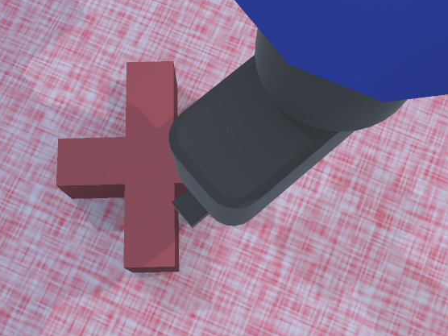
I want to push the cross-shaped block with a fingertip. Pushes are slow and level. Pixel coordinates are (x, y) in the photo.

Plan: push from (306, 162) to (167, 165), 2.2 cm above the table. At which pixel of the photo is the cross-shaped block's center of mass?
(153, 167)

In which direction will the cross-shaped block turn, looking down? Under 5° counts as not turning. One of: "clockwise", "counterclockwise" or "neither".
neither
